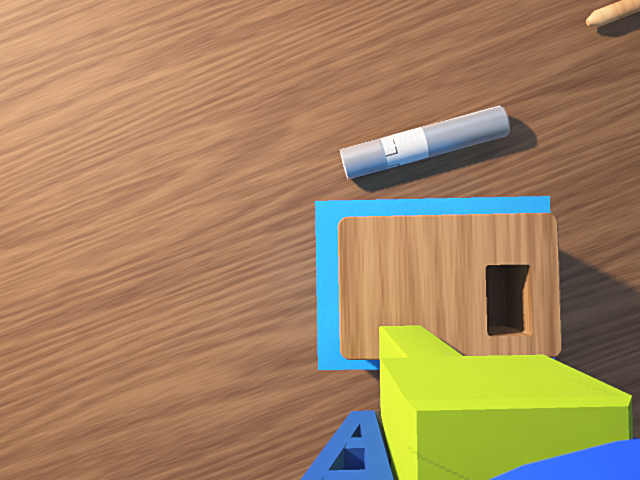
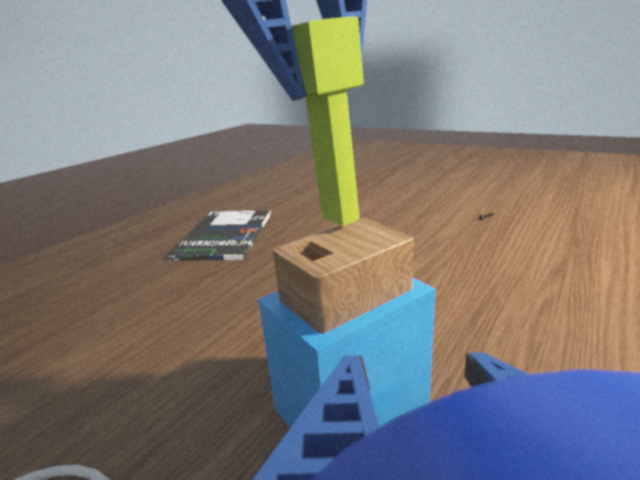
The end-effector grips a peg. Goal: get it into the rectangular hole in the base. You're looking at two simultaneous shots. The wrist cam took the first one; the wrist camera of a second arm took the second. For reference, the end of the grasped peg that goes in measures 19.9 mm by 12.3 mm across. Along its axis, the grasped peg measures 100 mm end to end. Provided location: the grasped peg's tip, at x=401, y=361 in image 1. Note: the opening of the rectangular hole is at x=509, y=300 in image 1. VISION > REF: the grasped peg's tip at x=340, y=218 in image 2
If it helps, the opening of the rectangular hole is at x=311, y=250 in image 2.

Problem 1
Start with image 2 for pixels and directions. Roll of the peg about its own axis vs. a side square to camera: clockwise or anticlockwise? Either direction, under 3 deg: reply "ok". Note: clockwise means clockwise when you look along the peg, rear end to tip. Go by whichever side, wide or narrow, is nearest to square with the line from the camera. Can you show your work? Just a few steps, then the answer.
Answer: Across its tip, its midline runs from x=332, y=221 to x=348, y=214
Square to the camera, that would run from x=329, y=219 to x=351, y=216
So it's rolled about 36° anticlockwise
Final answer: Anticlockwise
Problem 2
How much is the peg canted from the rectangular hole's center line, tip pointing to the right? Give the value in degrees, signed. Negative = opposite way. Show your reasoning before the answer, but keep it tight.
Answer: Tip at x=340, y=218
50 mm back along its center line: x=329, y=130
If it were straight, that would be at x=335, y=129
The difference has a component of 6.0 px to the left
At about 1.91 px/mm, that's 6.0 / 1.91 = 3.1 mm
Its rear end leans asin(3.1 / 50) = 4° that way, so its tip points to the right
Final answer: 4
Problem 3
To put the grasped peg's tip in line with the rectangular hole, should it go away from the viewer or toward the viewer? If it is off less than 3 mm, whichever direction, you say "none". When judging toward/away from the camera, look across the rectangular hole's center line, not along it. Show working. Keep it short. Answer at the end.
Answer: Image 2: tip at x=340, y=218, rectangular hole at x=311, y=250
Image 1: tip at x=401, y=361, rectangular hole at x=509, y=300
Let g be the gap along the axis, d the offset away from image 2's camera, and s the offset to the right in image 2
s ≈ 16.6 mm
In image 2 it looks 17.1 mm out along the axis: 0.9 g + 0.43 d - 0.02 s = 17.1
In image 1 it looks 23.4 mm across the axis (down is positive): 0.93 d - 0.36 s = 23.4
Solving: g = 4.3 mm, d = 31.6 mm
Final answer: Toward
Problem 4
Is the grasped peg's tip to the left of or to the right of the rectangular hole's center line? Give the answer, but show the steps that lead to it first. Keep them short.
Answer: Tip at x=340, y=218, rectangular hole at x=311, y=250
Gap along the axis ≈ 4.2 mm
Pushed straight in, it lands at x=340, y=225
Its miss has a component of 30.5 px to the right
Scale that way ≈ 1.84 px/mm
Offset = 30.5 / 1.84 = 16.6 mm
Final answer: Right
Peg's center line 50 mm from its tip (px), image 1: x=438, y=406
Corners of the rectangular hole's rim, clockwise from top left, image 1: x=485, y=264, x=530, y=264, x=533, y=335, x=487, y=336
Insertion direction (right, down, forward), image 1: [0.04, 0.04, 1.00]
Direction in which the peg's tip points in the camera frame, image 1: [-0.02, 0.01, 1.00]
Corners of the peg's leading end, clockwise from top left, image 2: x=321, y=217, x=338, y=211, x=359, y=218, x=342, y=225
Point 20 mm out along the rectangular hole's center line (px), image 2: x=308, y=213
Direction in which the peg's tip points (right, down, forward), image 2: [0.13, 0.90, 0.41]
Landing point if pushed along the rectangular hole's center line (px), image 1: x=400, y=358
